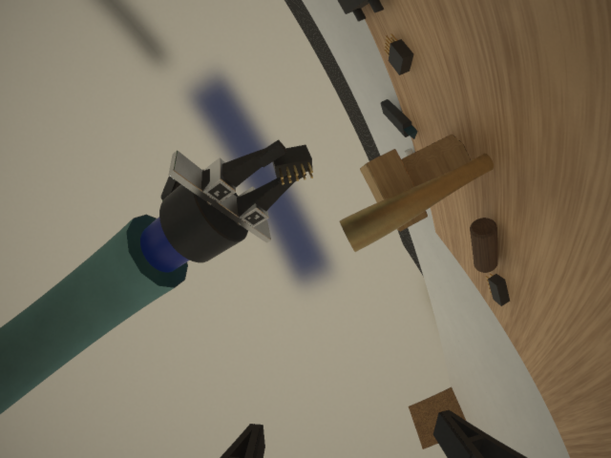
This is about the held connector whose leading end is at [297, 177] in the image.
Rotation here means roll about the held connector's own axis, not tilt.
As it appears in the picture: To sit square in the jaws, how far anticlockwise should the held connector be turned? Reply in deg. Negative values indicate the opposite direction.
27.8
